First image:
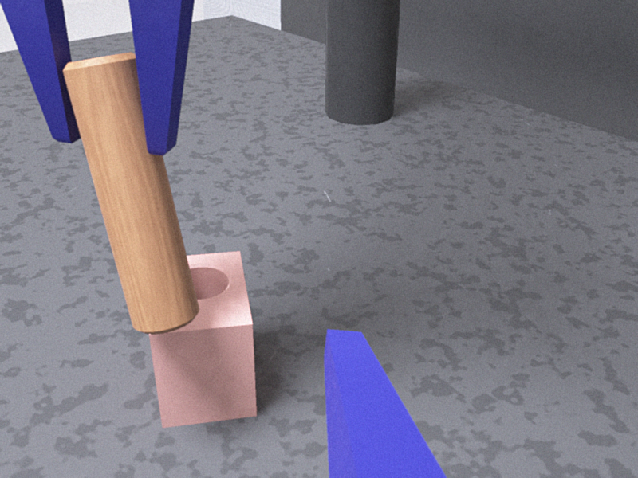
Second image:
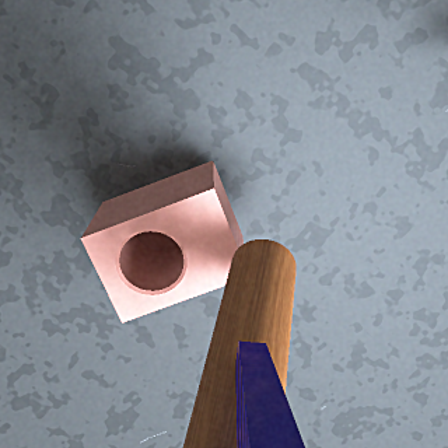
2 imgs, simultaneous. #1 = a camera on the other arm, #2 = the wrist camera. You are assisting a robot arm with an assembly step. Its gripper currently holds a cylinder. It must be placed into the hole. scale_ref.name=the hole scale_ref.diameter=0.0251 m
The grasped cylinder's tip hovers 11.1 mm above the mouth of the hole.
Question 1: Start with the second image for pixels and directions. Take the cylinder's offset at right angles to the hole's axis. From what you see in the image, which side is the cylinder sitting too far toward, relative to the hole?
The right
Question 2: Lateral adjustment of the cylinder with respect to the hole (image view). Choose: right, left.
Left
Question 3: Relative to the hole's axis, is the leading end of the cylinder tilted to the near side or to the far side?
near side
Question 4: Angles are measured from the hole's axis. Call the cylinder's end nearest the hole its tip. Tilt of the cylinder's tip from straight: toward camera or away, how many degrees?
Toward, 13°
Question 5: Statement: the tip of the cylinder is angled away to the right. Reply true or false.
true
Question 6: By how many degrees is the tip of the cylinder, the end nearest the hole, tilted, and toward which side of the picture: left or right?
11° to the right
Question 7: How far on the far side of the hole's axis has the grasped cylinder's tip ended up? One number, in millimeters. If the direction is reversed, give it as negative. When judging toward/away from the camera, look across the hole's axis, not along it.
-4.4
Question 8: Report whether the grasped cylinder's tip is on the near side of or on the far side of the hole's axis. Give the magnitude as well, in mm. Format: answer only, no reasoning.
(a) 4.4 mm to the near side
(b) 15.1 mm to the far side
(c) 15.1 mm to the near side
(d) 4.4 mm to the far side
a
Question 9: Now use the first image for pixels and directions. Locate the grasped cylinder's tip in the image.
(167, 321)
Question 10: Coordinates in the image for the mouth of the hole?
(198, 280)
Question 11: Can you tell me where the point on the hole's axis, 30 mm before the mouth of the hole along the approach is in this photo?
(192, 218)
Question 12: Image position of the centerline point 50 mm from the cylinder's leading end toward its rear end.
(133, 187)
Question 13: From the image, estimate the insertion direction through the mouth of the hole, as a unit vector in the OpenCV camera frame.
[-0.01, 0.86, 0.51]
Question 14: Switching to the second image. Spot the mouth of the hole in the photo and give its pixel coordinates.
(151, 262)
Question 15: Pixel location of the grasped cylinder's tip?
(264, 263)
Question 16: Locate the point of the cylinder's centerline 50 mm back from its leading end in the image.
(247, 360)
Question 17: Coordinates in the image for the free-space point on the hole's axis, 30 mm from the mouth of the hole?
(143, 297)
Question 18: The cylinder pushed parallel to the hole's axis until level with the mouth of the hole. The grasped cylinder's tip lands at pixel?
(261, 252)
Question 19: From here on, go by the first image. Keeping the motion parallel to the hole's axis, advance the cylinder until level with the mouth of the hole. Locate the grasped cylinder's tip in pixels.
(170, 346)
